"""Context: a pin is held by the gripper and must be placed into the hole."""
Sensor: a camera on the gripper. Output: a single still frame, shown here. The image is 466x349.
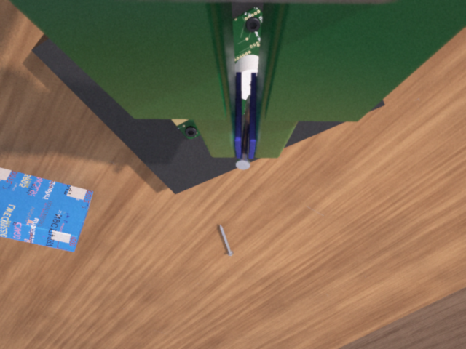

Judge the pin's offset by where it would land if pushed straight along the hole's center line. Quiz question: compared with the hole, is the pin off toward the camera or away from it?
Toward it
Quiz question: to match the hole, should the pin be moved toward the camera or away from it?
Away from it
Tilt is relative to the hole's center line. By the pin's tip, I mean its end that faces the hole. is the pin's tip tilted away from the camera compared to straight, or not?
no
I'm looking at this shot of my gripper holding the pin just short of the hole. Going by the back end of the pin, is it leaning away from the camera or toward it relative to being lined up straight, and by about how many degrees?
Away from the camera, 7°
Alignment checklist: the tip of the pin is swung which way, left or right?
right
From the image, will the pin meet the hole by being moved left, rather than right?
No
